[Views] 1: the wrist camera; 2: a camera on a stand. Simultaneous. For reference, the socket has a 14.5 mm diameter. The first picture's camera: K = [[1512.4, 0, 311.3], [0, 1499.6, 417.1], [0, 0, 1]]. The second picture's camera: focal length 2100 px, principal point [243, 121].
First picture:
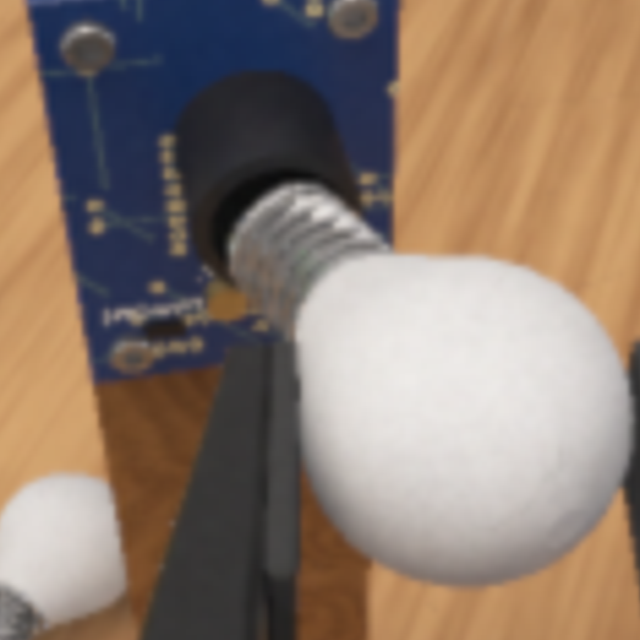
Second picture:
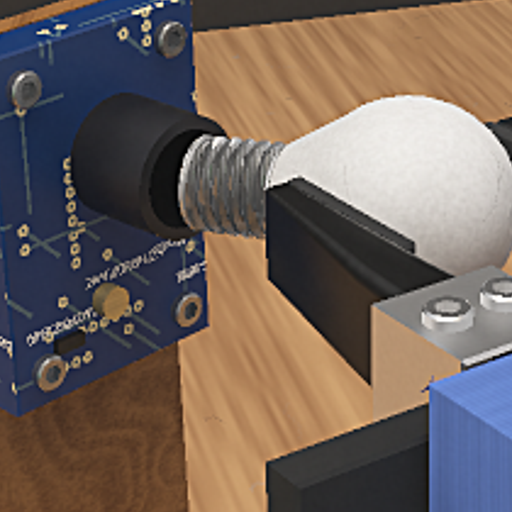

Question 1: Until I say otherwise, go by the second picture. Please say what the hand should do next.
Tilt the held light bulb's rear end 12 deg toward the bottom of the picture and 16 deg toward the viewer, pivoting on its leading end. Then push it straight in.

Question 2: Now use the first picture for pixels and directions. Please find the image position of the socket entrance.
[278, 225]

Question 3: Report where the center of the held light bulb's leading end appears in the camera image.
[284, 239]

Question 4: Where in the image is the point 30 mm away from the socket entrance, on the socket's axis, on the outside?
[340, 433]

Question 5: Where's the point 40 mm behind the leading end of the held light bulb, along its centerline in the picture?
[520, 481]

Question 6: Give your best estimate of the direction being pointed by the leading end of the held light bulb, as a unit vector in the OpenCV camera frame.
[-0.52, -0.60, 0.61]

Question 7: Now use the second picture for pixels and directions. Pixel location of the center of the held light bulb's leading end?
[199, 182]

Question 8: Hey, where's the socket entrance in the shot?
[187, 178]

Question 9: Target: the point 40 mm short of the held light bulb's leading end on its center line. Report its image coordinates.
[468, 213]

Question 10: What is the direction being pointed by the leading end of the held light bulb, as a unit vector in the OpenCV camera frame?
[-0.90, -0.09, 0.43]

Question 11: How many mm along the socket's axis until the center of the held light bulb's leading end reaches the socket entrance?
2.3 mm

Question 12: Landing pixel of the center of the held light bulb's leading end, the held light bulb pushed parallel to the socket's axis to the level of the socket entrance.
[188, 178]

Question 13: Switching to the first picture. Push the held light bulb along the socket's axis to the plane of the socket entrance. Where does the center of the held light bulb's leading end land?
[279, 224]

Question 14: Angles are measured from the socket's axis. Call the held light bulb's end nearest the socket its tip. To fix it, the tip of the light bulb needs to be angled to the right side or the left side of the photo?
It needs to be angled to the right side.

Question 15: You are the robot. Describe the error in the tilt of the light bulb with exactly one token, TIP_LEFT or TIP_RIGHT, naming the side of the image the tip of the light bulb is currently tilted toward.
TIP_LEFT
